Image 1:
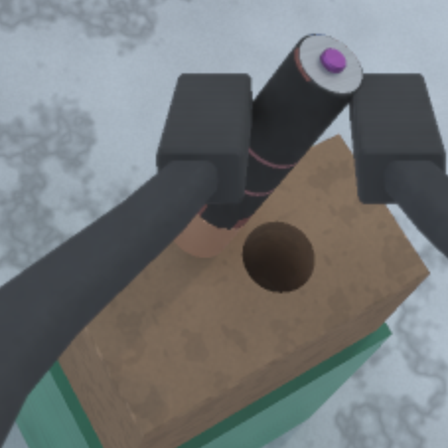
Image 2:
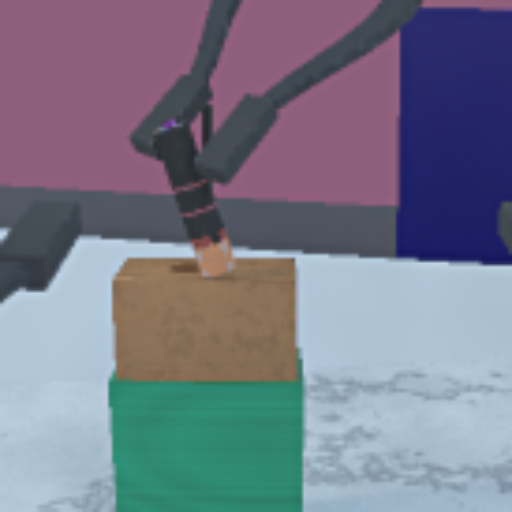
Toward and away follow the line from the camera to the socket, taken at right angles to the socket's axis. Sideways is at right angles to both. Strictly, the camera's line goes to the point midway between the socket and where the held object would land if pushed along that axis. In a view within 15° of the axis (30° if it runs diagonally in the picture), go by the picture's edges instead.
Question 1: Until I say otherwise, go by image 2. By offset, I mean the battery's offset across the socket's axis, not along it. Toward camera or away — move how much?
10.3 mm away from the camera.
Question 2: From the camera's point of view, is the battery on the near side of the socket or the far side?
The near side.
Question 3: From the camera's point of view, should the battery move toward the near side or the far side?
Toward the far side.
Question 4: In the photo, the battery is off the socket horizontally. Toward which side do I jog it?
The left side
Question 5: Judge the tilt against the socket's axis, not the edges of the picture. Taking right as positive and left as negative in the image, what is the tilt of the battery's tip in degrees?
18°
